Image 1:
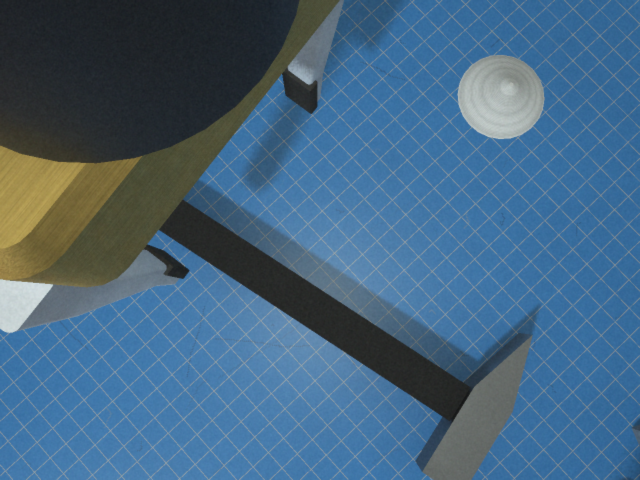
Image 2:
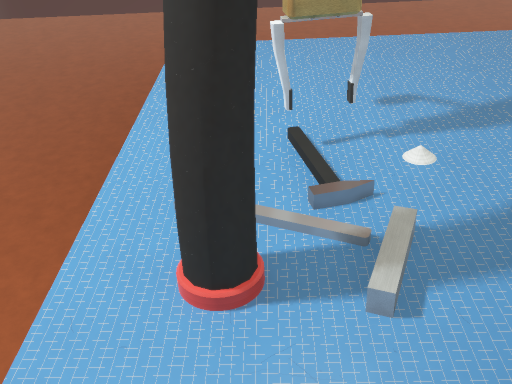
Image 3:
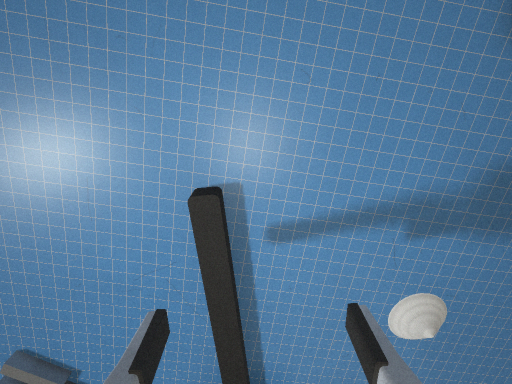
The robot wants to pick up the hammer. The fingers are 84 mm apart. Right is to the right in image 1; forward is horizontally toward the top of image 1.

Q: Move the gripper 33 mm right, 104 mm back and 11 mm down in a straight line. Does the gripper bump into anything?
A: No
